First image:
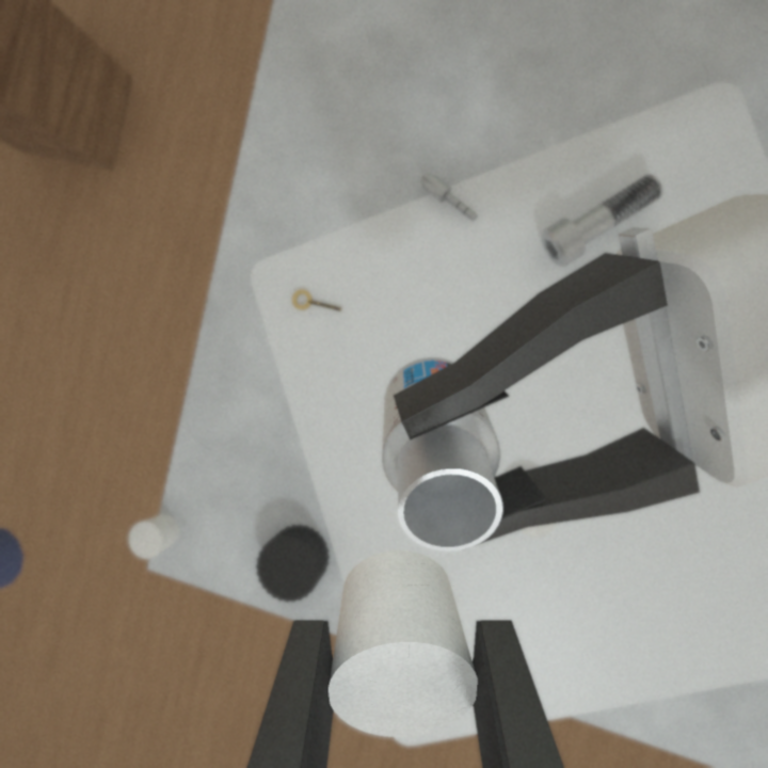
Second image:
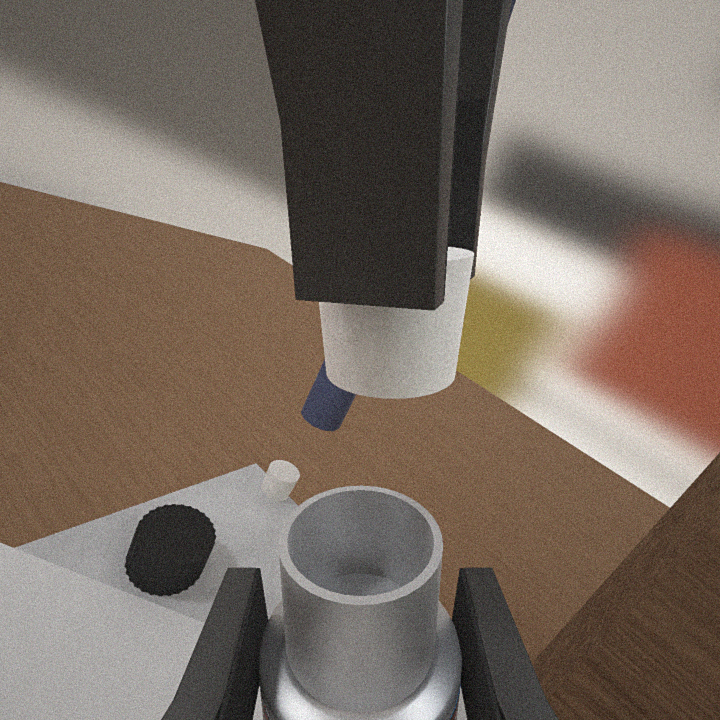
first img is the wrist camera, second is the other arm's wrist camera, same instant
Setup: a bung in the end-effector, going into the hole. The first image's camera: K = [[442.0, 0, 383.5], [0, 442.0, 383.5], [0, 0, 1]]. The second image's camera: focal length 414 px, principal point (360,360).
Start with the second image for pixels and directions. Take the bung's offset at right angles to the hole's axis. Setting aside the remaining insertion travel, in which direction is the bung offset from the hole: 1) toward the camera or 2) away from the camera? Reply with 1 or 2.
2
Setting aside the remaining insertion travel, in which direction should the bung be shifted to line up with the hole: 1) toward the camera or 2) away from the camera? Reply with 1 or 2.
1
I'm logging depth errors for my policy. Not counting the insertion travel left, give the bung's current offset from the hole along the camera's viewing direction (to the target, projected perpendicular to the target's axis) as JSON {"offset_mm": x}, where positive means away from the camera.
{"offset_mm": 16}
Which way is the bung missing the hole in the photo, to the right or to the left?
It's missing it to the right.
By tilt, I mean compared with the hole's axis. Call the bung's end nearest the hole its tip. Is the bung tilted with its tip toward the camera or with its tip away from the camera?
It's tilted 3° with its tip away from the camera.
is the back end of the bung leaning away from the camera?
no
